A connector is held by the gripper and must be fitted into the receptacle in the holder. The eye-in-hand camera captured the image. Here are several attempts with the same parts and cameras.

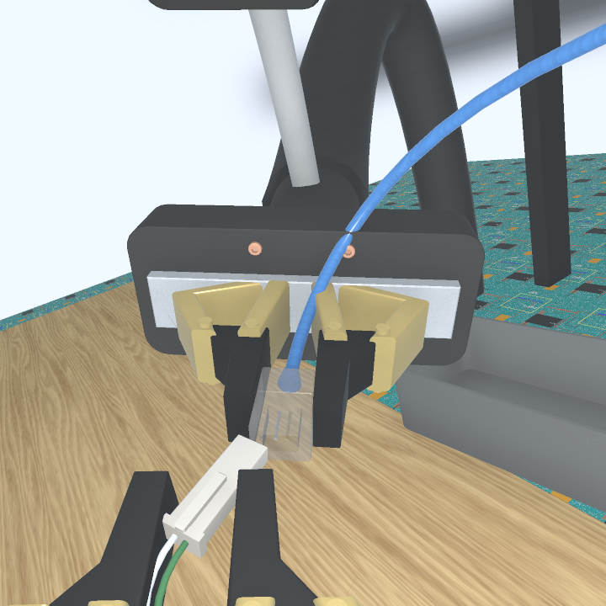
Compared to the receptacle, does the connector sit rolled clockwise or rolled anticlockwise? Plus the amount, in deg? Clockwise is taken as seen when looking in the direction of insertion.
2° clockwise
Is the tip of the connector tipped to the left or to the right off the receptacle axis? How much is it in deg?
23° right
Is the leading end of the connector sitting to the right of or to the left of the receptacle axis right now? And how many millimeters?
6.7 mm left
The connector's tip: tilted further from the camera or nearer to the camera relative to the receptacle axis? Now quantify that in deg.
4° nearer
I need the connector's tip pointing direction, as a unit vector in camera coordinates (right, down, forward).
[0.46, -0.46, 0.76]

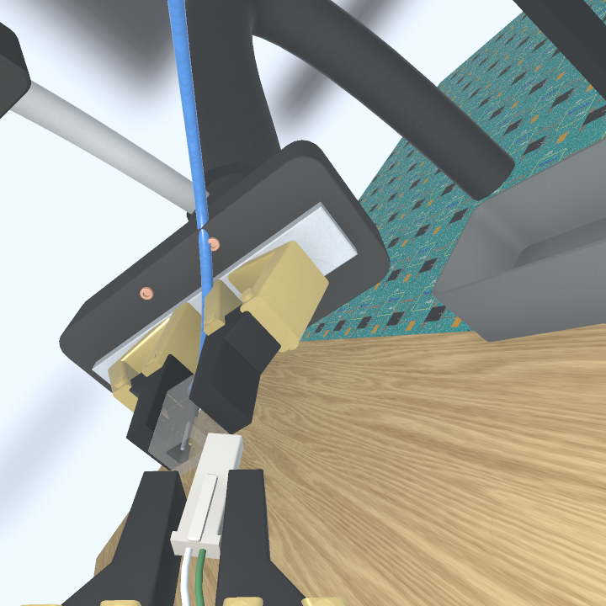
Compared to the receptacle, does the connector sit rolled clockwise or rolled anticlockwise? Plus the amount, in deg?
36° clockwise
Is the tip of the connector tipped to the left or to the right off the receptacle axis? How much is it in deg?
5° right
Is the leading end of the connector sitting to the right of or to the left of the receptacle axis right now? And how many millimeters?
9.9 mm right
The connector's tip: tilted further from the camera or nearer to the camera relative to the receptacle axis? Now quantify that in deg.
6° nearer
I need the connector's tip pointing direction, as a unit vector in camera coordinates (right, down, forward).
[0.10, -0.58, 0.81]

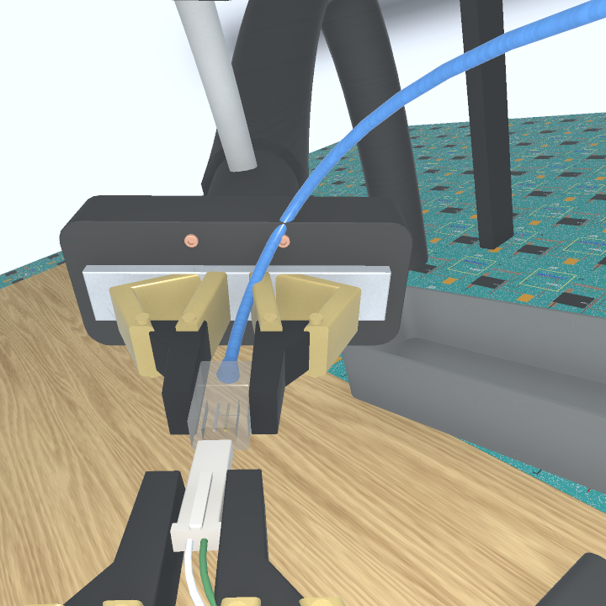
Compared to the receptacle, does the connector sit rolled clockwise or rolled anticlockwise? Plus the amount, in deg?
1° anticlockwise
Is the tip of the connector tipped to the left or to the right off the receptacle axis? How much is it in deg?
2° right
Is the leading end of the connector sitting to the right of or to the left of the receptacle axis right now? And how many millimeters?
0.4 mm left
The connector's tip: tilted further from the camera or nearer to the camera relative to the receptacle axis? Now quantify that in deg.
11° further
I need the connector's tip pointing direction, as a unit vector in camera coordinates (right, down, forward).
[-0.03, -0.41, 0.91]
